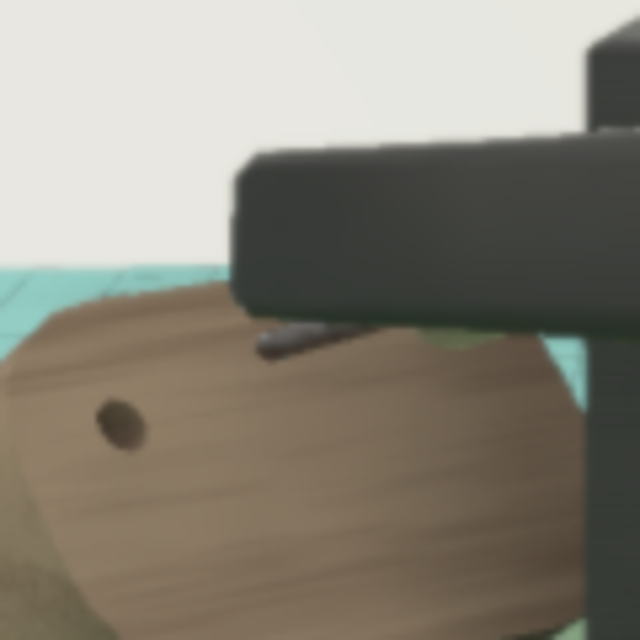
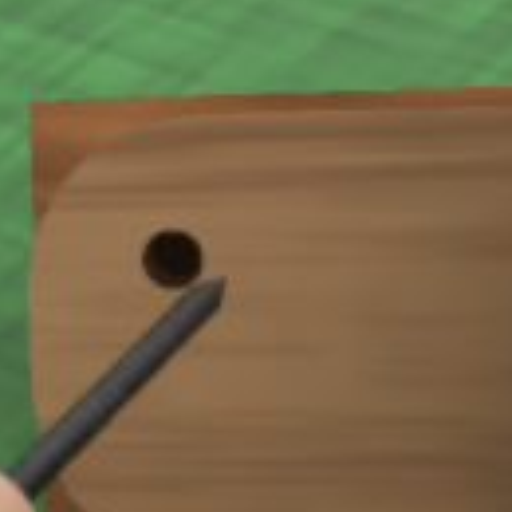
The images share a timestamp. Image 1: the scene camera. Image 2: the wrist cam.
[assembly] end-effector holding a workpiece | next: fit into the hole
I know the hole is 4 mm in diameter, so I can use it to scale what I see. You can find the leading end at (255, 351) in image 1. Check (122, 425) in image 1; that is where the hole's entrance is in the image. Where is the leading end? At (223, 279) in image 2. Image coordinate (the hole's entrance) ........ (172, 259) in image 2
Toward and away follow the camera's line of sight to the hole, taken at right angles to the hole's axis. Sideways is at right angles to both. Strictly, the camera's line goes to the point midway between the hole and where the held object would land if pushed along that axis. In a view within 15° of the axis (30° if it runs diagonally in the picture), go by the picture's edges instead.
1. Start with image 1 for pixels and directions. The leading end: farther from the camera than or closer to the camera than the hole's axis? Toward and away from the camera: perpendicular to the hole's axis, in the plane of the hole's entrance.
Farther
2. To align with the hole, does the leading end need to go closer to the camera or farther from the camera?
Closer
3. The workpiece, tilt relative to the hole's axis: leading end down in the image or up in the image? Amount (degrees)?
Up, 8°
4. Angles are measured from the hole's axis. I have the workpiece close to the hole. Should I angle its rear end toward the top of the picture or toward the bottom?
Top
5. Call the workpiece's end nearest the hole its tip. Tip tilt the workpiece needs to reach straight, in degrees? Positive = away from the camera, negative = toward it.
-28°
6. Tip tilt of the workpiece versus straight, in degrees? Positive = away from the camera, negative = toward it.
+28°
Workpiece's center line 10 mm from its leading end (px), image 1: (309, 335)
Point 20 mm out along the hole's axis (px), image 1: (291, 277)
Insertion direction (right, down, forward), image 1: [-0.41, 0.43, 0.81]
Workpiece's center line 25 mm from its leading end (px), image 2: (53, 452)
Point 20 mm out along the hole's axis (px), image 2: (165, 272)
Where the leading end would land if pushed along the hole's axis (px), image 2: (224, 271)
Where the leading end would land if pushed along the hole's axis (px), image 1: (164, 430)
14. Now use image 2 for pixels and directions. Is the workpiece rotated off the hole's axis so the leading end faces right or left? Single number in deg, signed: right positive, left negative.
21
